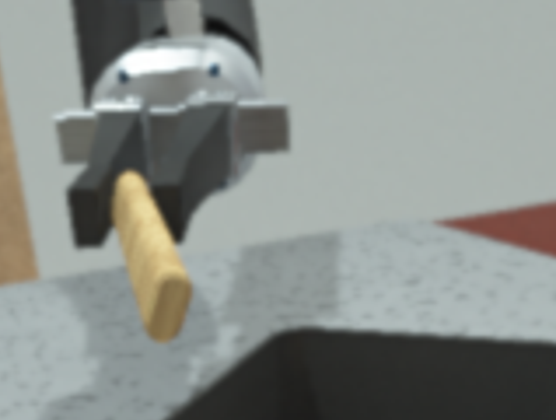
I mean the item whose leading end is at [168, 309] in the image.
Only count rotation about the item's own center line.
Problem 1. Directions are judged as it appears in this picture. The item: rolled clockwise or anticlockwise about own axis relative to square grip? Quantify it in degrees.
clockwise, 22°
